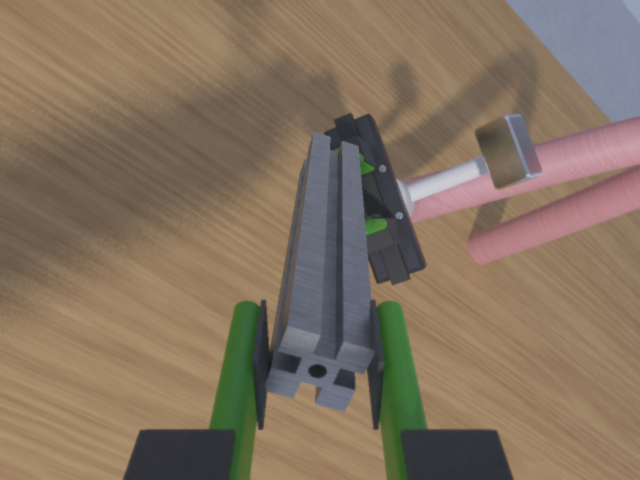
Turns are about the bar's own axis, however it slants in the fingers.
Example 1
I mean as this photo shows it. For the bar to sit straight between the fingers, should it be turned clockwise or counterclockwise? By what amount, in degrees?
Counterclockwise, 18°
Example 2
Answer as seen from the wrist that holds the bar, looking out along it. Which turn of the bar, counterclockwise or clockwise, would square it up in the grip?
Counterclockwise
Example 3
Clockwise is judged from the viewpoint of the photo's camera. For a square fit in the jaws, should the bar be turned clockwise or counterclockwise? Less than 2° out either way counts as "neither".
Counterclockwise
